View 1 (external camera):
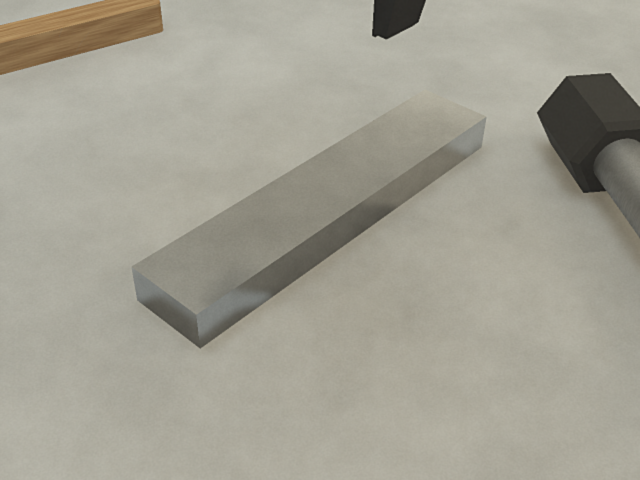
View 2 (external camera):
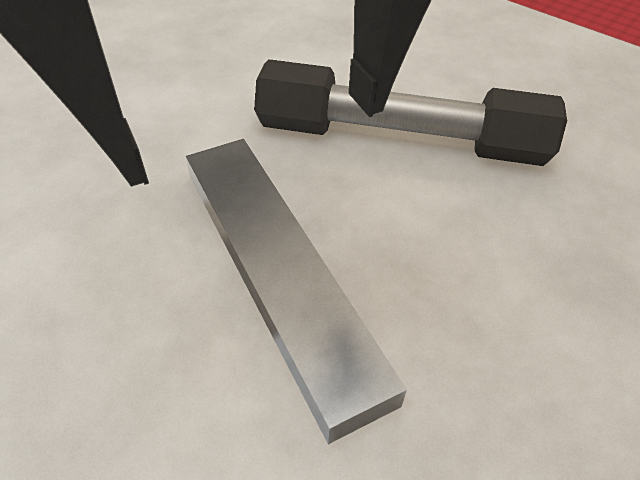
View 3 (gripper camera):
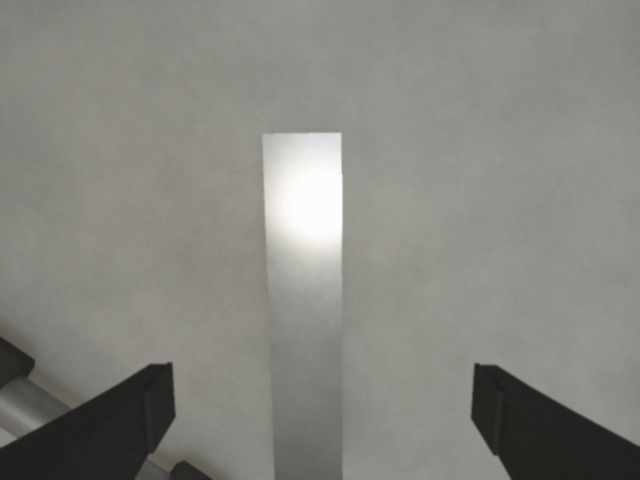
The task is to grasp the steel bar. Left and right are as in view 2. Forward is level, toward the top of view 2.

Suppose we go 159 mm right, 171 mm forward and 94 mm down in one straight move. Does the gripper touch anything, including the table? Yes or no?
Yes
